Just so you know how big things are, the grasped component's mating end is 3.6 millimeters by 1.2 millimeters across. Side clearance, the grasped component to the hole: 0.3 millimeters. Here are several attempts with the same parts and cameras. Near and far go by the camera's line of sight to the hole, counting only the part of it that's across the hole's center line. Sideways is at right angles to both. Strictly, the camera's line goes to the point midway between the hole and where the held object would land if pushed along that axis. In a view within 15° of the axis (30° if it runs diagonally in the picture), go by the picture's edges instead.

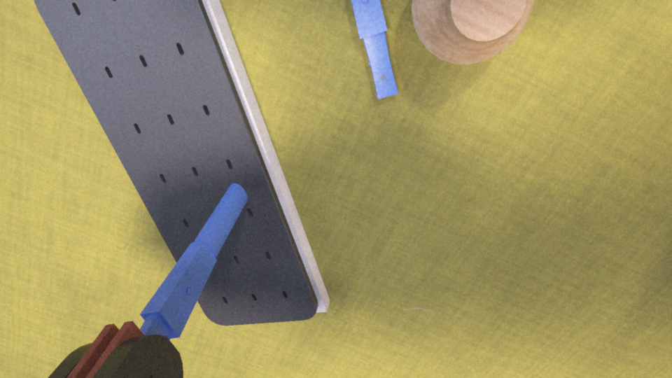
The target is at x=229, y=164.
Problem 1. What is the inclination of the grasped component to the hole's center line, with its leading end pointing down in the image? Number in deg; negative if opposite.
-7
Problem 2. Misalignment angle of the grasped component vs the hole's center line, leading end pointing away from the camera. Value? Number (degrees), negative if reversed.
+1
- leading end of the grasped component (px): x=243, y=185
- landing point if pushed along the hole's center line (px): x=244, y=184

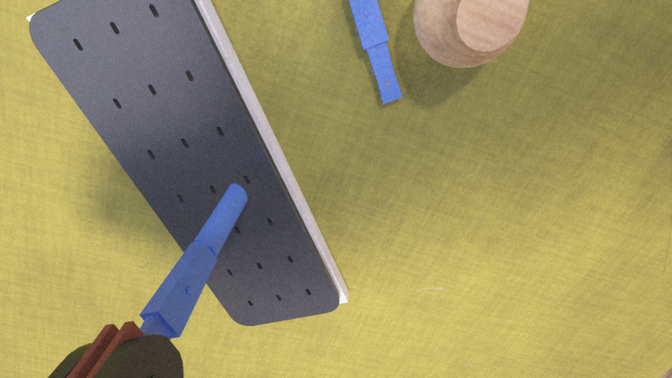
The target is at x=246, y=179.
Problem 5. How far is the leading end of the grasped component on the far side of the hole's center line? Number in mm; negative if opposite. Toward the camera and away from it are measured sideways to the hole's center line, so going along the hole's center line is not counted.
0.0
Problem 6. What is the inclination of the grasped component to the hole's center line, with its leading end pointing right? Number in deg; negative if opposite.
0
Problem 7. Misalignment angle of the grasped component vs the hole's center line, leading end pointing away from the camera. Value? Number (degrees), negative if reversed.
0
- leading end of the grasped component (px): x=243, y=185
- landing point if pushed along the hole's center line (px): x=246, y=179

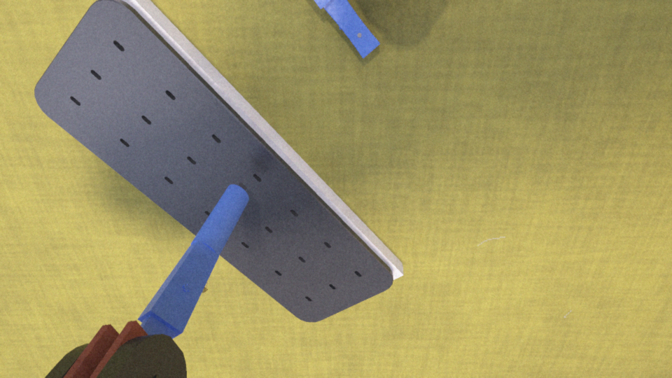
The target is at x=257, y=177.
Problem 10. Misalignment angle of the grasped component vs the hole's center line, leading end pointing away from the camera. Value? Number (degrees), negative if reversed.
+2
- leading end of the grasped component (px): x=243, y=185
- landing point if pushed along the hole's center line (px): x=248, y=177

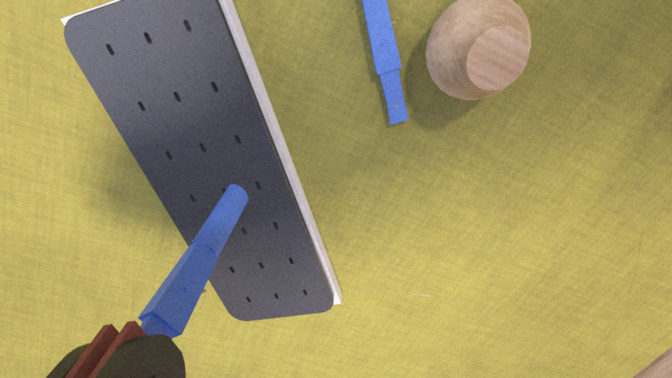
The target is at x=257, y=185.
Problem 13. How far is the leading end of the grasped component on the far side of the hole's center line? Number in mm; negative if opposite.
-5.1
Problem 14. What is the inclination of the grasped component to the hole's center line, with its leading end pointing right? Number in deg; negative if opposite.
0
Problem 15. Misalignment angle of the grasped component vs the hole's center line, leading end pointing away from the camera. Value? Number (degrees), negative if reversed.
0
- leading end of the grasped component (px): x=243, y=185
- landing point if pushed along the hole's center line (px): x=252, y=170

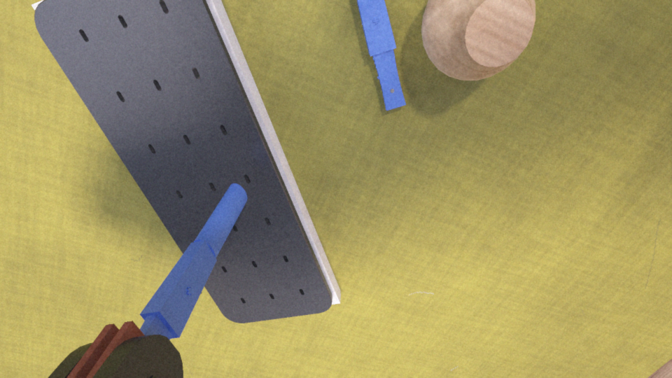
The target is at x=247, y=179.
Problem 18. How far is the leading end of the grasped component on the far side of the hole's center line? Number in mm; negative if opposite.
0.0
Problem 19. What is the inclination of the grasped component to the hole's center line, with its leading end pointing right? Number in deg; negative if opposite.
0
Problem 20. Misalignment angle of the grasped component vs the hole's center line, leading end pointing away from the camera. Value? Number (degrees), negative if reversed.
0
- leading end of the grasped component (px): x=243, y=185
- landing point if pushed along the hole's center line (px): x=247, y=179

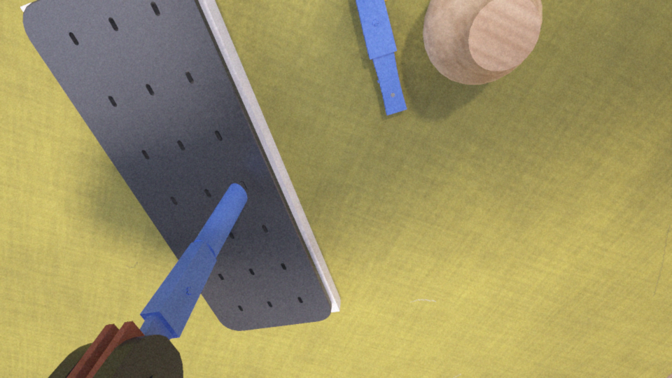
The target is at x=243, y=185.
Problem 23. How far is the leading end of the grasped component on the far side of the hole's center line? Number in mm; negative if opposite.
0.0
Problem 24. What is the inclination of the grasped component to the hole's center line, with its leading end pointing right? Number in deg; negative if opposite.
0
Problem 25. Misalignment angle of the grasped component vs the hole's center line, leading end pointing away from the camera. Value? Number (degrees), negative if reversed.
0
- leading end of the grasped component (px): x=243, y=185
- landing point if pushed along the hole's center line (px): x=243, y=185

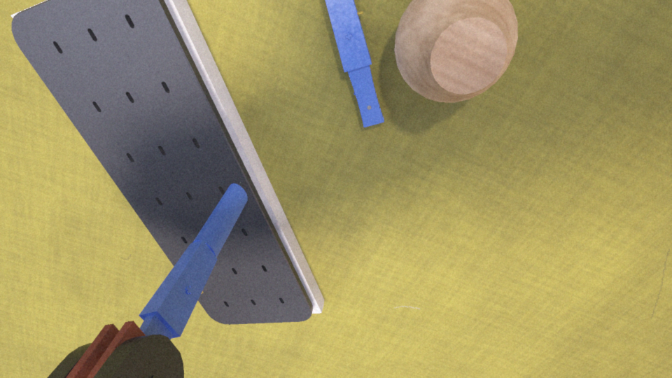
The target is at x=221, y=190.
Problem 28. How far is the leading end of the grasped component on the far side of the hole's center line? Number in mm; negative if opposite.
-8.6
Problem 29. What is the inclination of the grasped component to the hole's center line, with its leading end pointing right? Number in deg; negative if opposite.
-3
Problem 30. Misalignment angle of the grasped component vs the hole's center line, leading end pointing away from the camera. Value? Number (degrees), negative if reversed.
+5
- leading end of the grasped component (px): x=243, y=185
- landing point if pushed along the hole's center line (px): x=243, y=185

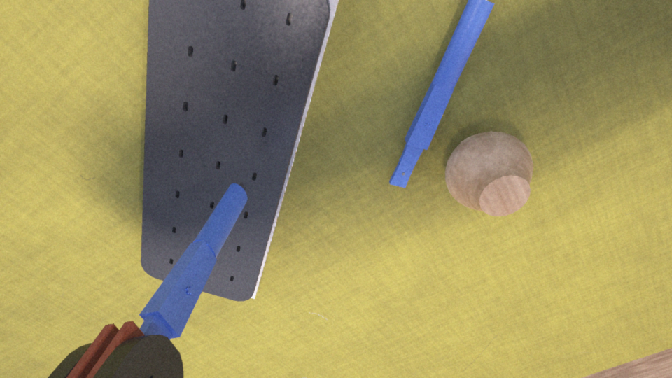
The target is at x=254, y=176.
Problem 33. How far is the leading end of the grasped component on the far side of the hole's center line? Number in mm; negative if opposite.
-3.5
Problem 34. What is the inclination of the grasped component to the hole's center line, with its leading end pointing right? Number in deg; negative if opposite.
0
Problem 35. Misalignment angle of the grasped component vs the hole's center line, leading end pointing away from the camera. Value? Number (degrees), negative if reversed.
0
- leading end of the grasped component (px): x=243, y=185
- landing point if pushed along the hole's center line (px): x=253, y=168
